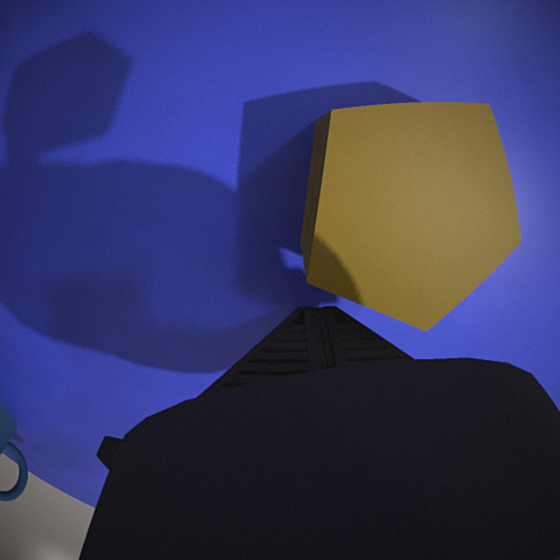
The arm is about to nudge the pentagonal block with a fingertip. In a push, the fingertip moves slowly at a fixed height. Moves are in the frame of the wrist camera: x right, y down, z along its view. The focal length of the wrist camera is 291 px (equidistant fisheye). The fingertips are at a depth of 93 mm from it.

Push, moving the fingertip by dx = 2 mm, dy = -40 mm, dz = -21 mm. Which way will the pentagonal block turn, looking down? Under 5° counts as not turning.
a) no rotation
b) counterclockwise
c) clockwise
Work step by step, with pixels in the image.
The push goes from (316, 322) to (331, 177).
In the image, it goes mostly up.
The center of mass is at (407, 205). Projected to the push's height, it's at (398, 199).
The push's line passes left of the center of mass.
Pushing up, left of the center of mass, turns it clockwise.
Answer: c

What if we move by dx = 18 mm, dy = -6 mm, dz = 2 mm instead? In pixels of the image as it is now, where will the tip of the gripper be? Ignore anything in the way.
(367, 302)
